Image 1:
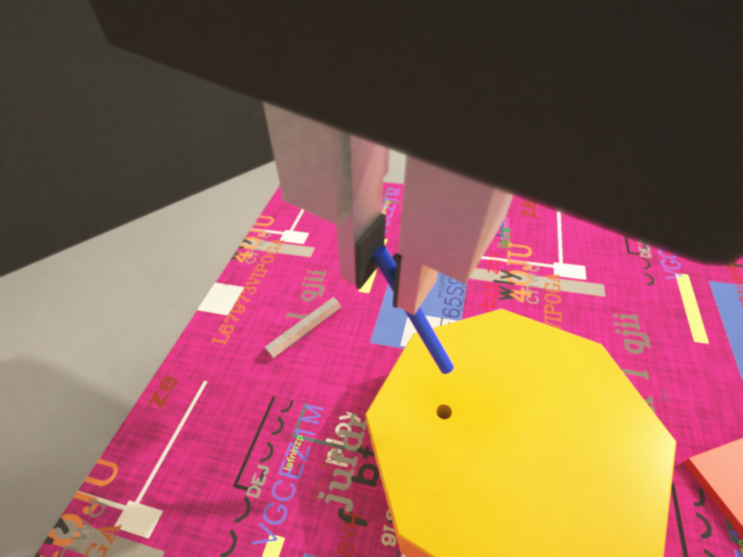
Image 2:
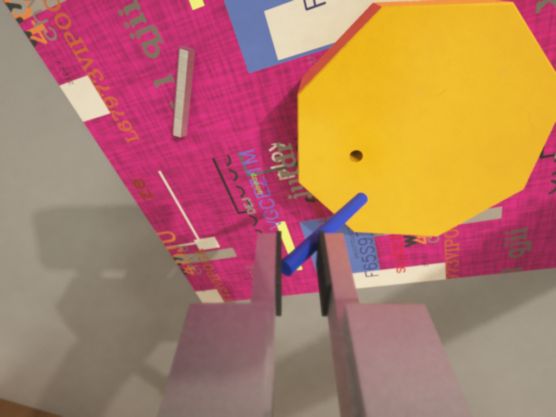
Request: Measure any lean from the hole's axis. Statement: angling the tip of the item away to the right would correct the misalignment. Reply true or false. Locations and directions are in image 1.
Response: false

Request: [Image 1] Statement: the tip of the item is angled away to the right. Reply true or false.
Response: true

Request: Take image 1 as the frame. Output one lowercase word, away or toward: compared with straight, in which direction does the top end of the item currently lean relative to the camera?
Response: away

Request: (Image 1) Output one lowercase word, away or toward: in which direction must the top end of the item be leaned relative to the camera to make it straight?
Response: toward
